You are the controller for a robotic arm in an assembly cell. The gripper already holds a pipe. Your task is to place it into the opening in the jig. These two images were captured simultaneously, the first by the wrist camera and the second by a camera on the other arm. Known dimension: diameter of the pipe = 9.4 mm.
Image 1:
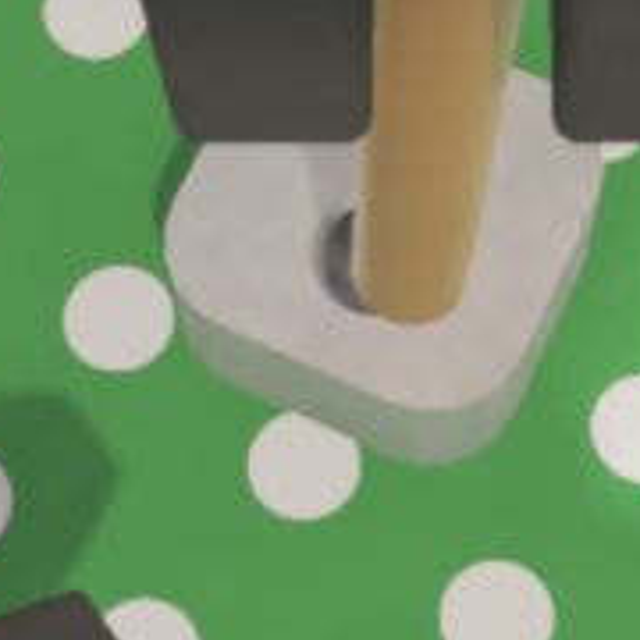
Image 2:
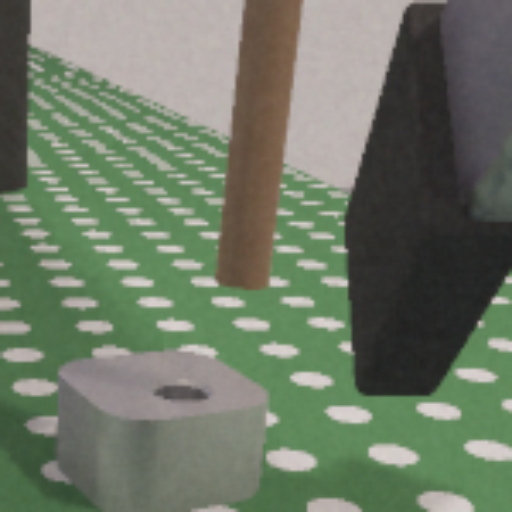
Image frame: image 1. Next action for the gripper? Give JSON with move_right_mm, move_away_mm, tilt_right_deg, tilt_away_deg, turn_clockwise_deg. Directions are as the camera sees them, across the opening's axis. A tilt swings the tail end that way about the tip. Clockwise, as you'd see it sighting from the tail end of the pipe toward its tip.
{"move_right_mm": -2.8, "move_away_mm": 8.9, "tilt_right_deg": -2, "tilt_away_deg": 0, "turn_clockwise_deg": 0}
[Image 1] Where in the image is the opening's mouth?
(377, 252)
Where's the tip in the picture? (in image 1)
(411, 269)
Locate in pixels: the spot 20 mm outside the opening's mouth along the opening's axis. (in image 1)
(375, 169)
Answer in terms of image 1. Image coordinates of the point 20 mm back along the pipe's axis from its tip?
(422, 178)
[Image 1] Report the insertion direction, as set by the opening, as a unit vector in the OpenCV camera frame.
[-0.02, 0.36, 0.93]
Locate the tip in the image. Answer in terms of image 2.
(241, 282)
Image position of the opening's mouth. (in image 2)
(181, 389)
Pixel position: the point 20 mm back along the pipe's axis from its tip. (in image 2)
(254, 165)
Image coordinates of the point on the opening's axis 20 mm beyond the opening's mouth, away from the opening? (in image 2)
(189, 283)
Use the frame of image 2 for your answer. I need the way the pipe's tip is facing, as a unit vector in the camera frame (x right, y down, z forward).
[-0.09, 0.94, 0.34]
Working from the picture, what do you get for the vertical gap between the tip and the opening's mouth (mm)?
21.5
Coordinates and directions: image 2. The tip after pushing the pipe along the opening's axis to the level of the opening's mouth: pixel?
(230, 398)
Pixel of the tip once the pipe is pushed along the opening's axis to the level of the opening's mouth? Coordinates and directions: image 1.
(410, 349)
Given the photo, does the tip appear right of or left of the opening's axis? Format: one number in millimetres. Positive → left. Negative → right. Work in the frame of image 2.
-9.1
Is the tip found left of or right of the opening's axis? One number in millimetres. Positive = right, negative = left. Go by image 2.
9.1
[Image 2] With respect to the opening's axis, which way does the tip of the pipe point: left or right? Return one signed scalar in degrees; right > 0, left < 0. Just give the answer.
-1
